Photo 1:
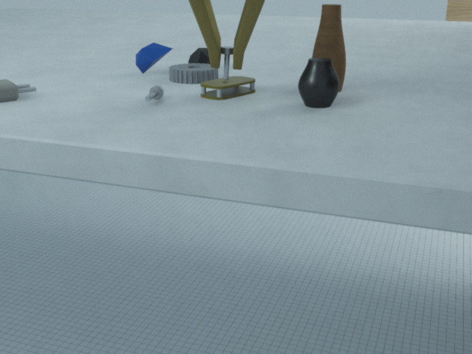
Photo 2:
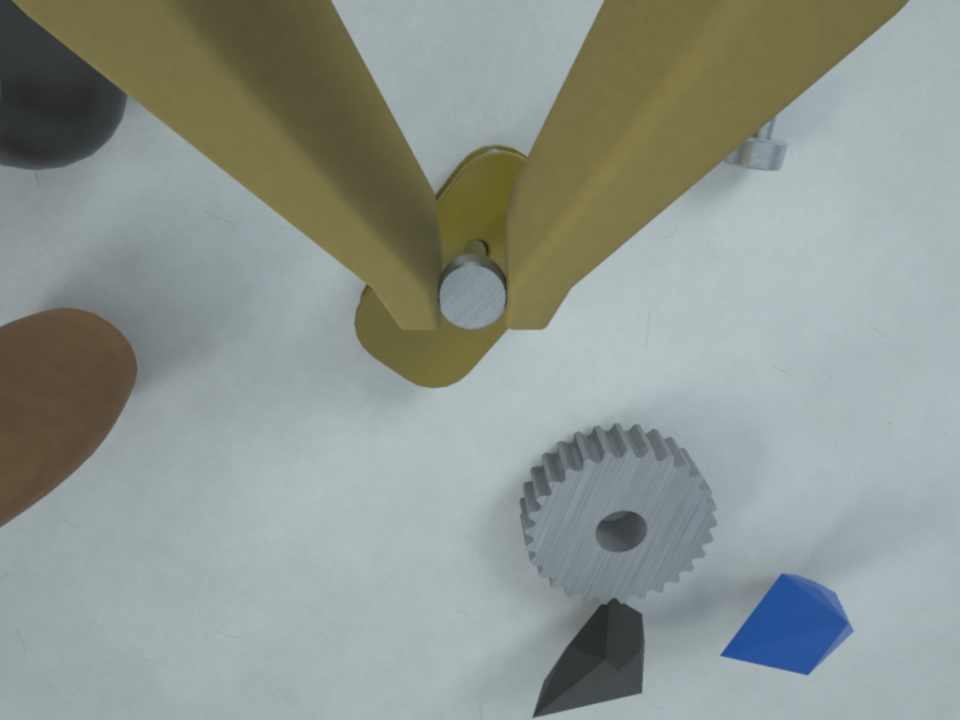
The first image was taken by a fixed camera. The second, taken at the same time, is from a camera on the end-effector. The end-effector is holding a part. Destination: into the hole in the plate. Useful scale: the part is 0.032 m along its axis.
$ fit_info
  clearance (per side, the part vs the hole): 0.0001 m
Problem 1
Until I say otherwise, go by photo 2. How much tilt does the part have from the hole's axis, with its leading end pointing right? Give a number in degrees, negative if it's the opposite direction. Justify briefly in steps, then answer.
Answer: Leading end at (473, 250)
30 mm back along its center line: (472, 293)
If it were straight, that would be at (481, 295)
The difference has a component of 8.5 px left
At about 5.35 px/mm, that's 8.5 / 5.35 = 1.6 mm
Its back end leans asin(1.6 / 30) = 3° that way, so its leading end points right
So: 3

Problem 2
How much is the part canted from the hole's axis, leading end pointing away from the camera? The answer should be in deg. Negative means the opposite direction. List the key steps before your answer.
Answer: If it were straight, the part would be seen about 16° from end-on
It's seen about 15° from end-on
Its back end leans 16 - 15 = 1° toward the camera, so its leading end points away from the camera
So: 1

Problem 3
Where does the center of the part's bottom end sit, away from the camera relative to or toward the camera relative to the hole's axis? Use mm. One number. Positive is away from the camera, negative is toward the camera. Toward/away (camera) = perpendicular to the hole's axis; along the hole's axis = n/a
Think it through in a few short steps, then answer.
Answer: Photo 2: leading end at (473, 250), hole at (477, 251)
Photo 1: leading end at (225, 79), hole at (225, 82)
Let g be the gap along the axis, d the offset away from photo 2's camera, and s the offset to the right in photo 2
s ≈ -0.8 mm
In photo 2 it looks -0.5 mm out along the axis: 0.28 g + 0.96 d + 0.01 s = -0.5
In photo 1 it looks 2.2 mm out along the axis: 0.98 g + 0.19 d - 0.02 s = 2.2
Solving: g = 2.5 mm, d = -1.2 mm
So: -1.2
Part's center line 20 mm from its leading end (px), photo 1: (226, 59)
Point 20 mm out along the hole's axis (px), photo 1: (224, 61)
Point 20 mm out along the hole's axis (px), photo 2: (482, 279)
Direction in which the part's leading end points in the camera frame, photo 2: [0.00, -0.42, 0.91]
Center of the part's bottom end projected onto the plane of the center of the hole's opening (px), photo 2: (473, 247)
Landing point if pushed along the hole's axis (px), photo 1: (225, 82)

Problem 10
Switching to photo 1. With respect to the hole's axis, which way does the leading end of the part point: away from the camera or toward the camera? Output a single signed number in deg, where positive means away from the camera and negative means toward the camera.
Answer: 1
